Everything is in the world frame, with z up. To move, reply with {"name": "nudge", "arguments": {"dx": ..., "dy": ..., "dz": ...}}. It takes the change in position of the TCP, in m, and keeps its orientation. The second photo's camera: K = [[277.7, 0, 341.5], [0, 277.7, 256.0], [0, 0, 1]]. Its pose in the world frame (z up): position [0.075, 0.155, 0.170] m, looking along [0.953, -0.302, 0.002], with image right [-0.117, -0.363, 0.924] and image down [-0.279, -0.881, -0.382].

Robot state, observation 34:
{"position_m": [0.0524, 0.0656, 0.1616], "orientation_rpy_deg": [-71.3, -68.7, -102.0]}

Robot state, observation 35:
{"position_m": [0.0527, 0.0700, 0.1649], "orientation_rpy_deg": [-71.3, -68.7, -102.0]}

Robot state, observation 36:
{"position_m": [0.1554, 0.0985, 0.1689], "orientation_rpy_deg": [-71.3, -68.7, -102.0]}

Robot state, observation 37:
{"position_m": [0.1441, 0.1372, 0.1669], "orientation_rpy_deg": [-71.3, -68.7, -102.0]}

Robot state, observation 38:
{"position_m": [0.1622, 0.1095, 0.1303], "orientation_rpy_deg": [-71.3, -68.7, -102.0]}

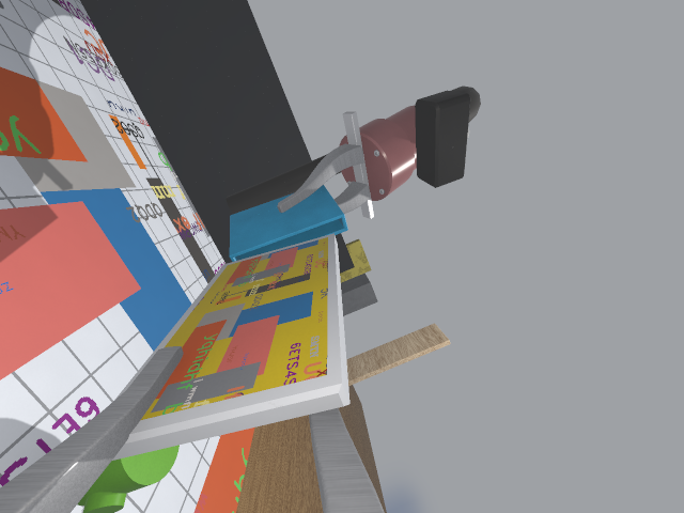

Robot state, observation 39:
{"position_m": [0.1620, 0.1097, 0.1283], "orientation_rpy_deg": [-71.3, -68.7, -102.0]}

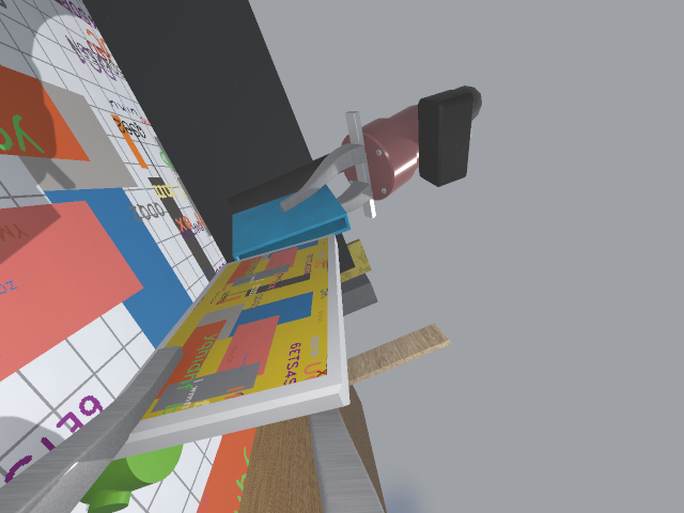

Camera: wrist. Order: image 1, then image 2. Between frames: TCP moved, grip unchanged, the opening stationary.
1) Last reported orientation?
[-71.3, -68.7, -102.0]

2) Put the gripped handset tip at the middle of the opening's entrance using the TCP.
{"name": "nudge", "arguments": {"dx": 0.0082, "dy": 0.0019, "dz": 0.0097}}

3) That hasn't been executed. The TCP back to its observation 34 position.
{"name": "nudge", "arguments": {"dx": -0.1096, "dy": -0.0441, "dz": 0.0333}}
